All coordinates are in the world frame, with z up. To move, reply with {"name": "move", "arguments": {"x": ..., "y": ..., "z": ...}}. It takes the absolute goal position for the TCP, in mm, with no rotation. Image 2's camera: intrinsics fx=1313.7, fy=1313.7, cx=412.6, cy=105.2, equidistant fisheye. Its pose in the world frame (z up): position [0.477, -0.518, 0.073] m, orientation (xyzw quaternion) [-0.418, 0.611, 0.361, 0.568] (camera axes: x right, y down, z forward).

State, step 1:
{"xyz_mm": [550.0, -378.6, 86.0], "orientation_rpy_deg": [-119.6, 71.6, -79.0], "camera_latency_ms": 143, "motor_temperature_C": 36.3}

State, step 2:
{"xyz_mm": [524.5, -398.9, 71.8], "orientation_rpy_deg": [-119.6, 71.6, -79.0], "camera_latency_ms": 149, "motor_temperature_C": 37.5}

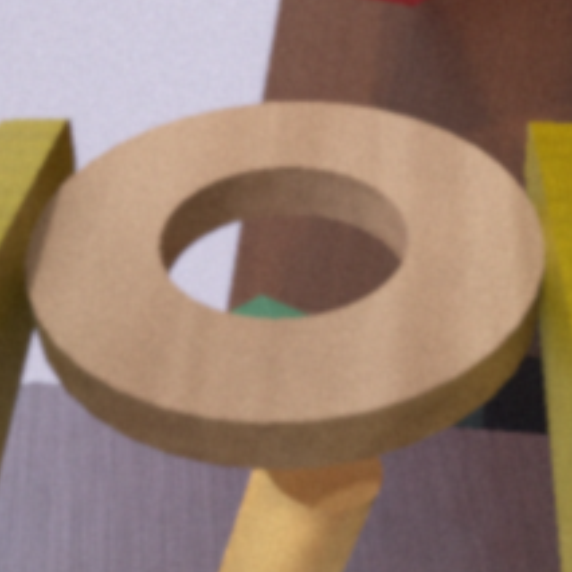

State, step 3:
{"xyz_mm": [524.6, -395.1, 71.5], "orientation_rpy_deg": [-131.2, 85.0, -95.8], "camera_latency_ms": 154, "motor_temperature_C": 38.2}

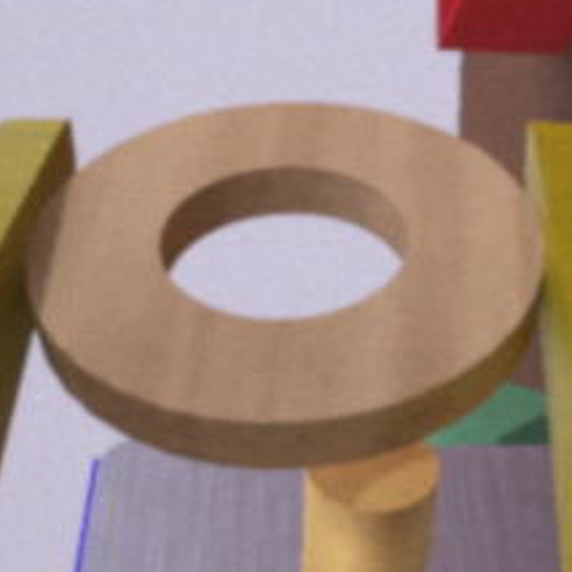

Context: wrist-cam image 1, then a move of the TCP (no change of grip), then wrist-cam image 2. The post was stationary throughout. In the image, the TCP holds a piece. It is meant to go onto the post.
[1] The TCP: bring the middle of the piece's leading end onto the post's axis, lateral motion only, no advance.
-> {"name": "move", "arguments": {"x": 523.7, "y": -395.8, "z": 62.4}}
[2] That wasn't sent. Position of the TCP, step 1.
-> [550.0, -378.6, 86.0]
